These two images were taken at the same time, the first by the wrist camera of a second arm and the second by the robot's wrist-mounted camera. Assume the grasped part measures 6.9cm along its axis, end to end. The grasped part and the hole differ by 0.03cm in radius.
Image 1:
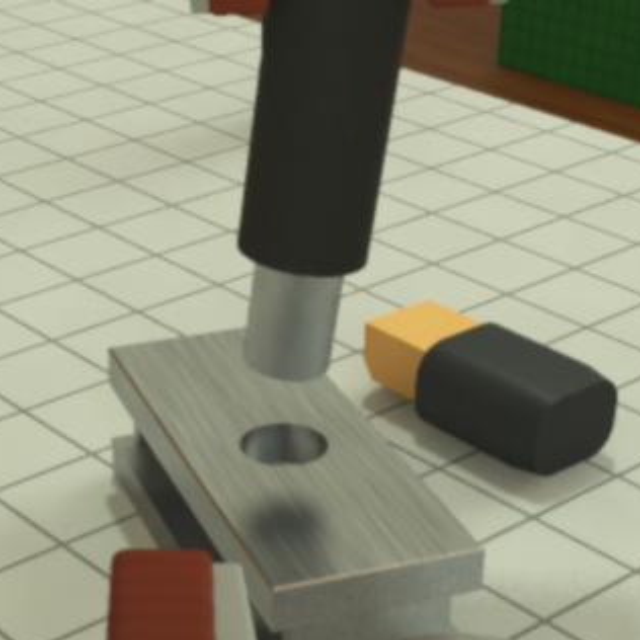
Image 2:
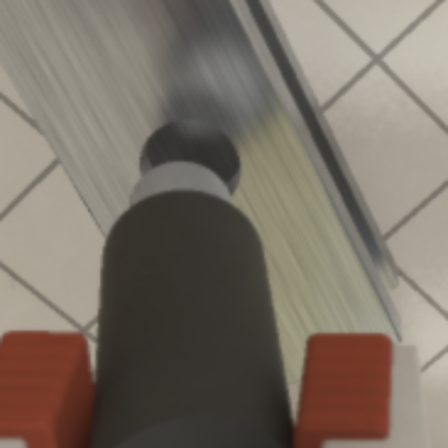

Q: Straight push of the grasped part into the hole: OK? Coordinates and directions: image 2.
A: No. Swing the grasped part's rear end 6° to the left and 4° further from the camera, pivoting on its tip. Then guide it straight in.
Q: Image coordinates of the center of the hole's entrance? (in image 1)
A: (283, 444)
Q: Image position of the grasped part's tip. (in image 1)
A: (285, 363)
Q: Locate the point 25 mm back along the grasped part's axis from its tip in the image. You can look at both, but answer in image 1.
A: (309, 201)
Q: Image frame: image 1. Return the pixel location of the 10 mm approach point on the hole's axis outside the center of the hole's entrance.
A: (285, 385)
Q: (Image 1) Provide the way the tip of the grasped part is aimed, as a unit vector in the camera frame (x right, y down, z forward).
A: [-0.11, 0.85, 0.52]
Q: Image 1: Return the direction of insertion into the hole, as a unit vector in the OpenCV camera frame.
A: [0.01, 0.84, 0.55]
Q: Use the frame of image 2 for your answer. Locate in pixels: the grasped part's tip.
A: (180, 208)
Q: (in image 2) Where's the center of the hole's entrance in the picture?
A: (190, 167)
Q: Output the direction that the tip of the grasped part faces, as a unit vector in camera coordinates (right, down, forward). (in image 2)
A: [-0.18, -0.47, 0.86]
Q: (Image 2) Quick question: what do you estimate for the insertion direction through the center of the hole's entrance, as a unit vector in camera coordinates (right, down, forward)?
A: [-0.07, -0.51, 0.86]
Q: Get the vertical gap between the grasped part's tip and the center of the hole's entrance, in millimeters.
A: 13.5
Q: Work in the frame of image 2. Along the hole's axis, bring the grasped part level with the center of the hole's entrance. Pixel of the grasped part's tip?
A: (190, 166)
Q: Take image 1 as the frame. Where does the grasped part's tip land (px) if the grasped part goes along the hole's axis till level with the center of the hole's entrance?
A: (283, 443)
